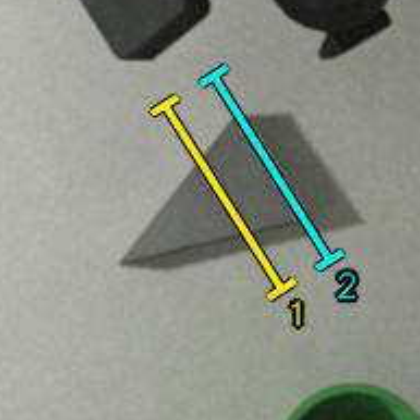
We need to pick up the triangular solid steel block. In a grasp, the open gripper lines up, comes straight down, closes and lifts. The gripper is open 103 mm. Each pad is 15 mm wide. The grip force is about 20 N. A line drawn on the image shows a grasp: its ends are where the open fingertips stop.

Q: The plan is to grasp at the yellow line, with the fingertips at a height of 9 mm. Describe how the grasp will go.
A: It's held firmly, and lifts cleanly.
